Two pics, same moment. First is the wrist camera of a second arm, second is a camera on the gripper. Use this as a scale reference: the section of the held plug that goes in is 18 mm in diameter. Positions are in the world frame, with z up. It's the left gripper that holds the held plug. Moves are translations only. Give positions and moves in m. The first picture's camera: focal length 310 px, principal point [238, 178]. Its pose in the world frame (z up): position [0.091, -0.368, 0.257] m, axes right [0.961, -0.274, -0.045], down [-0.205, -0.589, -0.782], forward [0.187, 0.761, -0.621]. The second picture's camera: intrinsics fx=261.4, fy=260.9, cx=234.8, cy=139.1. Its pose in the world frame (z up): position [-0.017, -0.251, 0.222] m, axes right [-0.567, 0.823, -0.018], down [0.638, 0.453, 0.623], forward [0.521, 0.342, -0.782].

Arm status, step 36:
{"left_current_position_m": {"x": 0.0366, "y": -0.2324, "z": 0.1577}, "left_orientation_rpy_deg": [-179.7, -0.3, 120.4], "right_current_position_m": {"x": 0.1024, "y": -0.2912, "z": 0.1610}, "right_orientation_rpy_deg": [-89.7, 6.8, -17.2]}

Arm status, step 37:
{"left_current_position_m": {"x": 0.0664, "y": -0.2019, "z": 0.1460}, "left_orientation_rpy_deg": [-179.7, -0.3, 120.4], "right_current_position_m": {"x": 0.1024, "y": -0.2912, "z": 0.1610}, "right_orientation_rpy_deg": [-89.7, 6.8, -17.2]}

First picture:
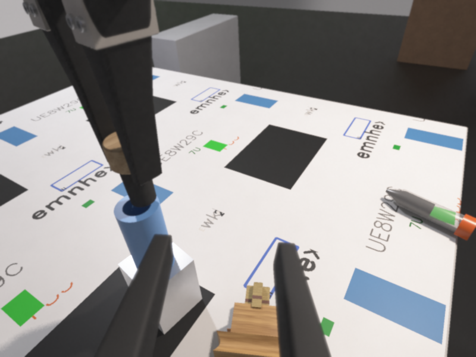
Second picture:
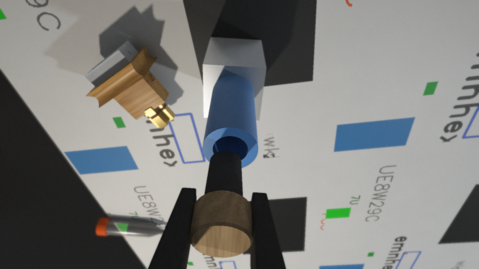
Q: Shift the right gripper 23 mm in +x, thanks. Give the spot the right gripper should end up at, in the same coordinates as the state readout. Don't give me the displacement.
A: {"x": 0.1254, "y": -0.2912, "z": 0.1610}

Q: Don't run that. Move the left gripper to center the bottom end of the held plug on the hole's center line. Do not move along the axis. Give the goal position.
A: {"x": 0.0608, "y": -0.2028, "z": 0.1460}

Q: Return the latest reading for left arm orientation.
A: [-179.7, -0.3, 120.4]

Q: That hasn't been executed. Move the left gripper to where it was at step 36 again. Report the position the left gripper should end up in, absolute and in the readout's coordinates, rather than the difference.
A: {"x": 0.0366, "y": -0.2324, "z": 0.1577}
